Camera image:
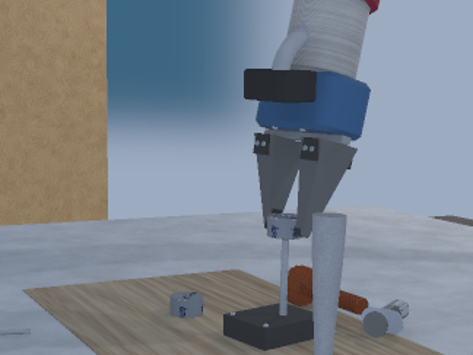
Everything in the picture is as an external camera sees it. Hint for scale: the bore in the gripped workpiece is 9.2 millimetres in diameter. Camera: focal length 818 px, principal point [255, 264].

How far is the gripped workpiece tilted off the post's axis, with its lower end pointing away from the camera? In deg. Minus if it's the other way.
0
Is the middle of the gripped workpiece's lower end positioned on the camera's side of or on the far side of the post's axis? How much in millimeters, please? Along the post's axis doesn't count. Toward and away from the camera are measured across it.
Hard to tell from this view: probably between 14.0 mm to the camera's side and 14.0 mm to the far side. I'd look again from closer, or from another side.
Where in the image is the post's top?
[285, 239]
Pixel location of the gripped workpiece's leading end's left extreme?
[266, 235]
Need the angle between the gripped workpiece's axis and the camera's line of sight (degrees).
80°
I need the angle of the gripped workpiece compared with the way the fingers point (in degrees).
13°
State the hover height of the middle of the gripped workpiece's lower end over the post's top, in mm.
2.9 mm
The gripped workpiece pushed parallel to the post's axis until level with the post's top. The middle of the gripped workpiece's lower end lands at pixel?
[284, 239]
